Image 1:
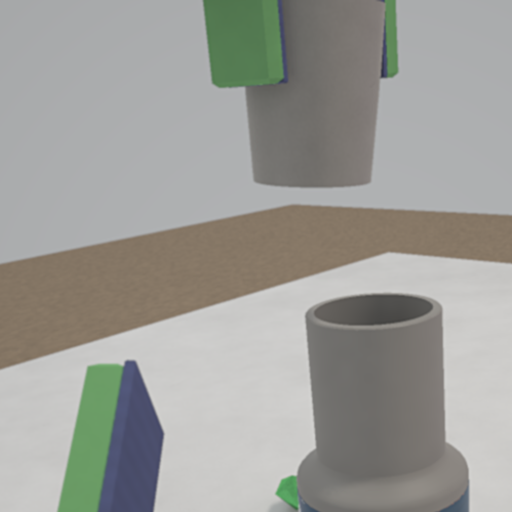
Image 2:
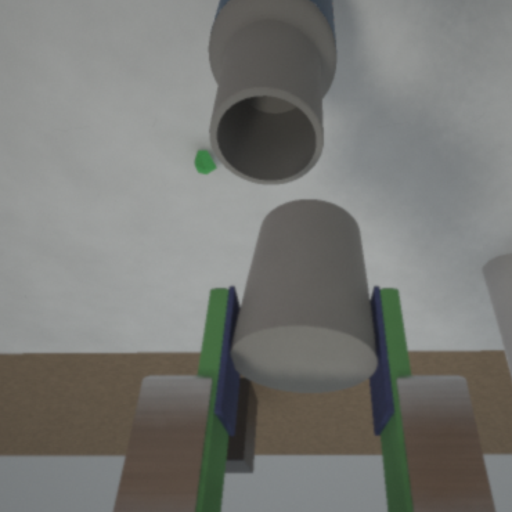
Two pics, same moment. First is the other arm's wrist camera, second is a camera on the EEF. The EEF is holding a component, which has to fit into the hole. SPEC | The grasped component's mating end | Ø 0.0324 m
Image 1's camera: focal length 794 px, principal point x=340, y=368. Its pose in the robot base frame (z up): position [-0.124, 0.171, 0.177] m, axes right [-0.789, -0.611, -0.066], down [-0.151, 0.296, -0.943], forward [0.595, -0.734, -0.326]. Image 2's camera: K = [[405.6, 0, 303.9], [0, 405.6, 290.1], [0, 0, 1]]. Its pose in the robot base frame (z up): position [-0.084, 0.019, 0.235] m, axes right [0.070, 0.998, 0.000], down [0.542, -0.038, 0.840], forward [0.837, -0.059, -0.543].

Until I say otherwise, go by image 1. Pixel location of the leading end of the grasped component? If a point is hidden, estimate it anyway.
x=312, y=180
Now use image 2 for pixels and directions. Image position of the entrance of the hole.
x=267, y=142
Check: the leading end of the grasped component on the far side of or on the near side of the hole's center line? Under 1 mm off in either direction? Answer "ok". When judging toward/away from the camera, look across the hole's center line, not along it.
far side
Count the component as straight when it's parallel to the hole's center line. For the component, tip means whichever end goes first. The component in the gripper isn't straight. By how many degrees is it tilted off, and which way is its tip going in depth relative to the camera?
3°, tip away from the camera
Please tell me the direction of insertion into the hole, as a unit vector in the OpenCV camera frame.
[0.00, -0.84, 0.54]
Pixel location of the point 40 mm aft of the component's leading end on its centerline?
x=303, y=361
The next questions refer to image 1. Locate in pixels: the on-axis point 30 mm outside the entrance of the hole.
x=367, y=198
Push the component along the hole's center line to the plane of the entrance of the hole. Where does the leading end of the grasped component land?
x=322, y=318
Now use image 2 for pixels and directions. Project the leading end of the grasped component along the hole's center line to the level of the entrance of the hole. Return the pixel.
x=309, y=157
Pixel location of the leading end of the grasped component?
x=309, y=237
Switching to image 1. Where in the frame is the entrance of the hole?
x=373, y=308
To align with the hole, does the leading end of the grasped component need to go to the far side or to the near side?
far side
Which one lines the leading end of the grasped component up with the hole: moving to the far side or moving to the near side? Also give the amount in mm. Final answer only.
far side, 6.4 mm
